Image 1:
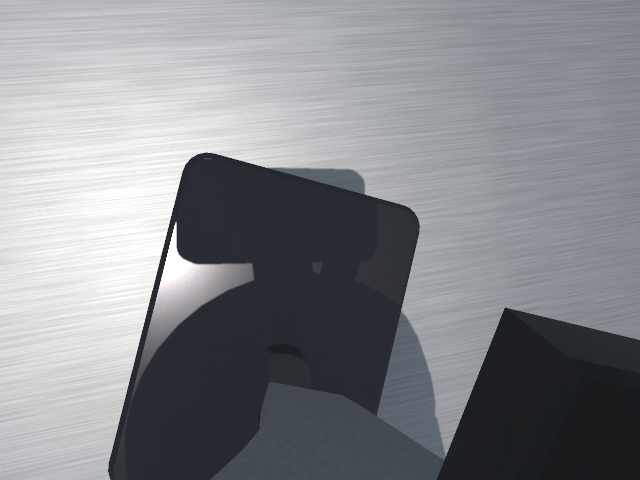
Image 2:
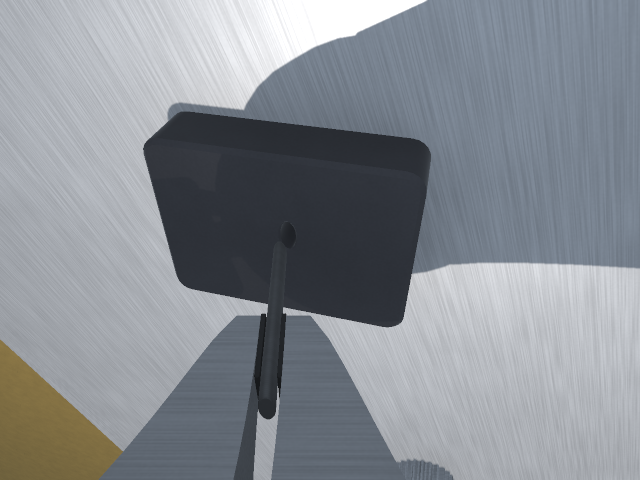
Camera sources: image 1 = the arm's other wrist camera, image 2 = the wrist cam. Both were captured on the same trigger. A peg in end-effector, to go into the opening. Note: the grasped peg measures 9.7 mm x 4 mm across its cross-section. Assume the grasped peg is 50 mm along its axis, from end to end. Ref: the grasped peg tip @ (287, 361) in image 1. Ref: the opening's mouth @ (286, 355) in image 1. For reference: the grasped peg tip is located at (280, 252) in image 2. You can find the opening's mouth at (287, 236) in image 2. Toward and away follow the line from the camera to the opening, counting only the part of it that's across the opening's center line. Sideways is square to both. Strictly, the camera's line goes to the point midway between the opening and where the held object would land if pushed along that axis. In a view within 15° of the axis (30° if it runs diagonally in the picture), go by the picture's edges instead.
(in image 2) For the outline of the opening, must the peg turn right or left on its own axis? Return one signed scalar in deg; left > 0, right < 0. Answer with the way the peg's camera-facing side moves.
0
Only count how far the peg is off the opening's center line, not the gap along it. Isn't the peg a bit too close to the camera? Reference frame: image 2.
No
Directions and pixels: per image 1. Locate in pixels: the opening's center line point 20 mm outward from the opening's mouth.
(300, 381)
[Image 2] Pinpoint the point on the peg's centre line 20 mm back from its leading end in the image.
(275, 304)
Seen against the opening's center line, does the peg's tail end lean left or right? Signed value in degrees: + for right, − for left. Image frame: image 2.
14
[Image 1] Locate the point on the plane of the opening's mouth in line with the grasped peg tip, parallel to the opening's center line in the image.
(283, 354)
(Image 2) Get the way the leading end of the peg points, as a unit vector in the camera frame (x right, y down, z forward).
[0.00, -0.66, 0.75]
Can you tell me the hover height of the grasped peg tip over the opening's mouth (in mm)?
7
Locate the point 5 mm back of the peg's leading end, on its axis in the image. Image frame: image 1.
(288, 373)
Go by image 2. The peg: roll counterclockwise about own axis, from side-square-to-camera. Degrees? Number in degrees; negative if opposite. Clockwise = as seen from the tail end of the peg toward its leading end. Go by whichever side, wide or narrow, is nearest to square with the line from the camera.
6
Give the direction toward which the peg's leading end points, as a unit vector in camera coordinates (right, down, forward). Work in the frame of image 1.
[-0.12, -0.25, 0.96]
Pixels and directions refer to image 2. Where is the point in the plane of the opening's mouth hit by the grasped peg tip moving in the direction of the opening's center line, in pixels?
(287, 238)
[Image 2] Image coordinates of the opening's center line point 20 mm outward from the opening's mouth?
(266, 281)
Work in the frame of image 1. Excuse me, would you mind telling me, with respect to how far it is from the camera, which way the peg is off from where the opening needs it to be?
Too near the camera
